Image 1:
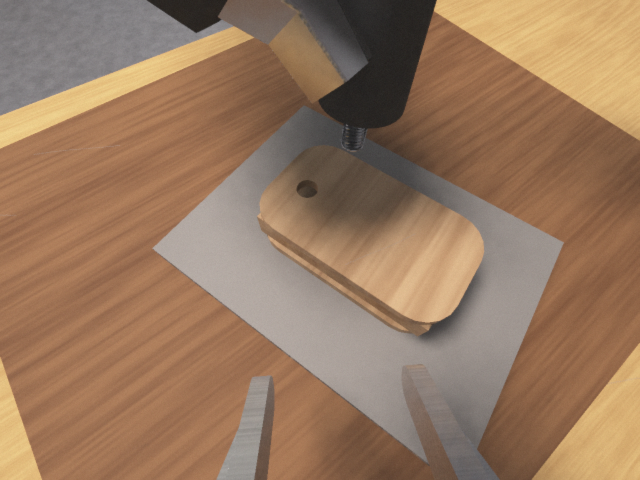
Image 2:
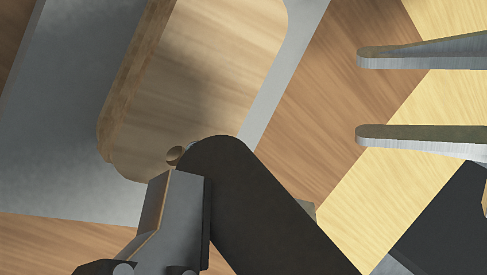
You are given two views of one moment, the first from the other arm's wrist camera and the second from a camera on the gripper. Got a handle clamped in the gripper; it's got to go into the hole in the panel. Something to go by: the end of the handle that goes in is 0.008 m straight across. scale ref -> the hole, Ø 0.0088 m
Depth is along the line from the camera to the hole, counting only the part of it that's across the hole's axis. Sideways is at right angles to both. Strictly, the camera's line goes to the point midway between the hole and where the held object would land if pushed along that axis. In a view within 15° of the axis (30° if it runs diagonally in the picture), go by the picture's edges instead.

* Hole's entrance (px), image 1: (307, 188)
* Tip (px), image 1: (351, 144)
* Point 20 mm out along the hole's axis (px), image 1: (306, 154)
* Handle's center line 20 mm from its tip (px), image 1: (363, 88)
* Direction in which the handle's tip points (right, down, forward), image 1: [-0.08, 0.50, 0.86]
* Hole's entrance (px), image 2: (176, 156)
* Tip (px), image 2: (195, 151)
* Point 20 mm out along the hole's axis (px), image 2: (199, 181)
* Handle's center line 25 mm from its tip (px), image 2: (225, 188)
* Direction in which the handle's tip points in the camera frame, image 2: [-0.43, -0.39, 0.81]
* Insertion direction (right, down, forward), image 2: [-0.52, -0.42, 0.75]
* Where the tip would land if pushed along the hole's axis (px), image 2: (166, 122)
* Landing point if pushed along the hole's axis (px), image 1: (345, 186)
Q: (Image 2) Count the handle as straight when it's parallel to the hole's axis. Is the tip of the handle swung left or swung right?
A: It's swung right.
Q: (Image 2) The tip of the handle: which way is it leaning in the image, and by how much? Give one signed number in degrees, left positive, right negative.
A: -3°
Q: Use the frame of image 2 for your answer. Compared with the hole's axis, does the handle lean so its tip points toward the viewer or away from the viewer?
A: Away
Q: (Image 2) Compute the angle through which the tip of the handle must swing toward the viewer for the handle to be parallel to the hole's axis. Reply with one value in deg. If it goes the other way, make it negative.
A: 6
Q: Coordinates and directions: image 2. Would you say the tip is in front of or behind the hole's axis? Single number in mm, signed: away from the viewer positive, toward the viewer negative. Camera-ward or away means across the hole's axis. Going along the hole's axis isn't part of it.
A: -14.4
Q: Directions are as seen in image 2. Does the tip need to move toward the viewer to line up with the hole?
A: No
